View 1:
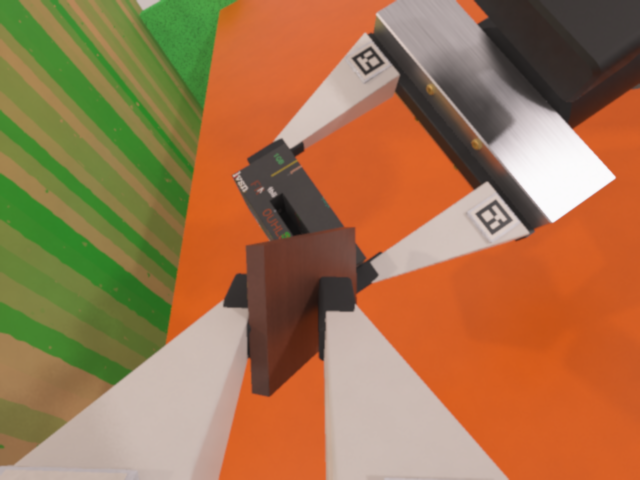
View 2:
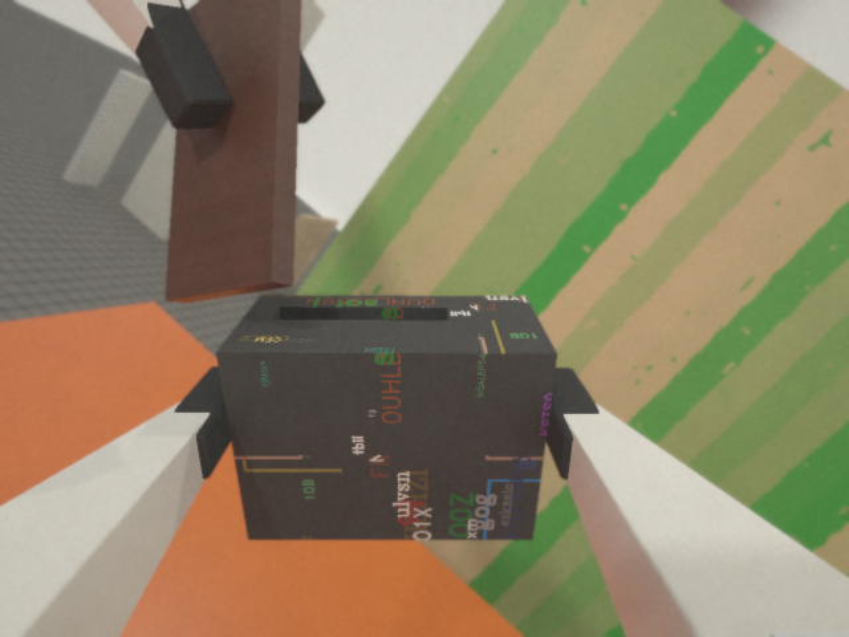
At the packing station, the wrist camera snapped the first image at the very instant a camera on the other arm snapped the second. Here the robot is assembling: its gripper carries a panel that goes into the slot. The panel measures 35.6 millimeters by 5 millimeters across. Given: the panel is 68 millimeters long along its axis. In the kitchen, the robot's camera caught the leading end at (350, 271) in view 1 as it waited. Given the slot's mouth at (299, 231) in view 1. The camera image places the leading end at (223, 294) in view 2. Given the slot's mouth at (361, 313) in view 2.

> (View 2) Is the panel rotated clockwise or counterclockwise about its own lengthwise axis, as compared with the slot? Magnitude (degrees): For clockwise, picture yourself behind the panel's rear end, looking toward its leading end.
35.8° clockwise
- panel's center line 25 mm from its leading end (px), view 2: (229, 174)
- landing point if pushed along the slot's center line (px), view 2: (228, 326)
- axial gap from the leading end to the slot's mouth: 7 mm
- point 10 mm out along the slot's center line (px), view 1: (299, 225)
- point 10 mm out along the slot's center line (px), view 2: (360, 269)
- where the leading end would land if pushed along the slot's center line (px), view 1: (348, 273)
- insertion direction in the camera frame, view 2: [-0.01, 0.92, 0.39]
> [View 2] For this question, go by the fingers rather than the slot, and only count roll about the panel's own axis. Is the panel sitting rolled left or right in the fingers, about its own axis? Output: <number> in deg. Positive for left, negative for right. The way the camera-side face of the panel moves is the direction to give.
-4.2
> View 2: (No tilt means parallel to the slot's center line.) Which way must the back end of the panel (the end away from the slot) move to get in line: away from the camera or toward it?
Toward it
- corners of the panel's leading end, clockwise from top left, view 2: (164, 301), (271, 282), (293, 286), (186, 303)
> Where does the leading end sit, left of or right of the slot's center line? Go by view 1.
right
